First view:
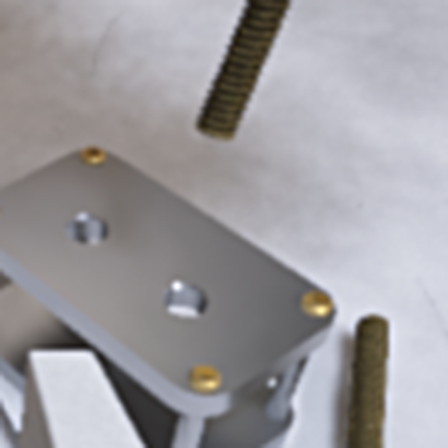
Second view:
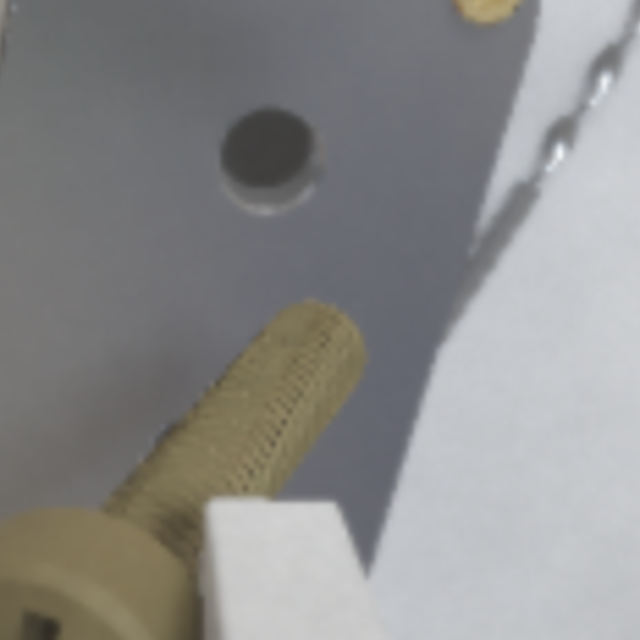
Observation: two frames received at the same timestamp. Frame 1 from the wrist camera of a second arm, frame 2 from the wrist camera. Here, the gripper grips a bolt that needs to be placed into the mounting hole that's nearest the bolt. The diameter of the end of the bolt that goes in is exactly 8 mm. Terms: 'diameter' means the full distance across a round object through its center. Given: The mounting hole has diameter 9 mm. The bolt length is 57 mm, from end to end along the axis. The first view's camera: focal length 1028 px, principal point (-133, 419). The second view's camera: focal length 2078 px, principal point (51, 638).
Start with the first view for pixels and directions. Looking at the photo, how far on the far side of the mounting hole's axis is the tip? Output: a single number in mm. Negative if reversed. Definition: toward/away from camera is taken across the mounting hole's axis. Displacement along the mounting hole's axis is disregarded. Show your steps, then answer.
The first view: tip at (213, 132), mounting hole at (185, 299)
The second view: tip at (314, 351), mounting hole at (270, 159)
Let g be the gap along the axis, d the offset away from the first view's camera, and s the offset to the right in the first view
s ≈ -2.2 mm
In the first view it looks 31.0 mm out along the axis: 0.74 g + 0.67 d = 31.0
In the second view it looks -1.1 mm across the axis (right is positive): -1.0 d - 0.06 s = -1.1
Solving: g = 40.8 mm, d = 1.2 mm
Answer: 1.2

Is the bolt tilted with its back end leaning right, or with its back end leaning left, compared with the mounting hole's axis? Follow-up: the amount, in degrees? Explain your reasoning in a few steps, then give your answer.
Tip at (213, 132)
20 mm back along its center line: (259, 23)
If it were straight, that would be at (237, 32)
The difference has a component of 20.0 px right
At about 6.04 px/mm, that's 20.0 / 6.04 = 3.3 mm
Its back end leans asin(3.3 / 20) = 9° that way, so its tip points left
Answer: 9 deg right

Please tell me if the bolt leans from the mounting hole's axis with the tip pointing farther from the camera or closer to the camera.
closer

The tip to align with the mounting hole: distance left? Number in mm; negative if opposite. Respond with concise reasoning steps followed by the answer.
Tip at (213, 132), mounting hole at (185, 299)
Gap along the axis ≈ 40.8 mm
Pushed straight in, it lands at (176, 294)
Its miss has a component of 10.7 px left
Scale that way ≈ 4.81 px/mm
Offset = 10.7 / 4.81 = 2.2 mm
Answer: -2.2
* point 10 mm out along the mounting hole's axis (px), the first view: (194, 264)
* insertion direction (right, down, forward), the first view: [0.06, 0.64, 0.76]
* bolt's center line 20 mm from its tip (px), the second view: (236, 448)
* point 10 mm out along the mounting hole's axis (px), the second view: (280, 192)
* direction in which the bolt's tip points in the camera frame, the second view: [0.36, -0.43, 0.83]
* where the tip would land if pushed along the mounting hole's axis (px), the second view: (266, 187)

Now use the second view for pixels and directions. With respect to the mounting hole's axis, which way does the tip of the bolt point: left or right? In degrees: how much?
19 deg right

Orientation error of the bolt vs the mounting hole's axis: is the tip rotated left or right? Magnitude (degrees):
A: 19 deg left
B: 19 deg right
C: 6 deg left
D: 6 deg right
B

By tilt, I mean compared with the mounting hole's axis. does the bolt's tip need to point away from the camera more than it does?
no

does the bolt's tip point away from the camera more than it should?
yes
